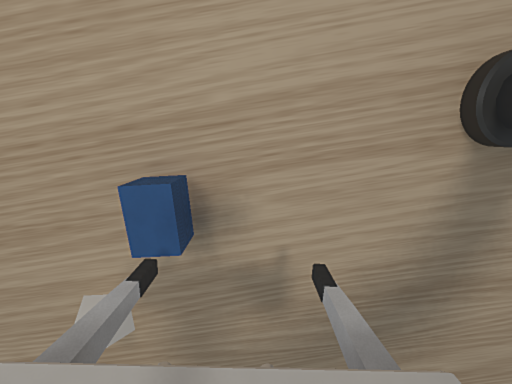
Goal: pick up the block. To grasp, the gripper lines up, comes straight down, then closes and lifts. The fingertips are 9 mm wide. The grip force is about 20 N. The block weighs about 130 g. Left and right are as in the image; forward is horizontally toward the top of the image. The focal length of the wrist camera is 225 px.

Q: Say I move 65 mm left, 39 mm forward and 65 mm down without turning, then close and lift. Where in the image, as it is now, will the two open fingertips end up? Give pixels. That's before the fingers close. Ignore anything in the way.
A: (112, 191) and (228, 195)

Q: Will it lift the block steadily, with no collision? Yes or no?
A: Yes

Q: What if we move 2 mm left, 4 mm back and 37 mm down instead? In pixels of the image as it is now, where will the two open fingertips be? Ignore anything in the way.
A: (174, 246) and (299, 250)

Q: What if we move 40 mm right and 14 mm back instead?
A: (216, 284) and (365, 288)

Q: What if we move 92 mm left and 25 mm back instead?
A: (33, 297) and (183, 301)

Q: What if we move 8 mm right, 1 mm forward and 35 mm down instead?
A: (184, 242) and (310, 246)
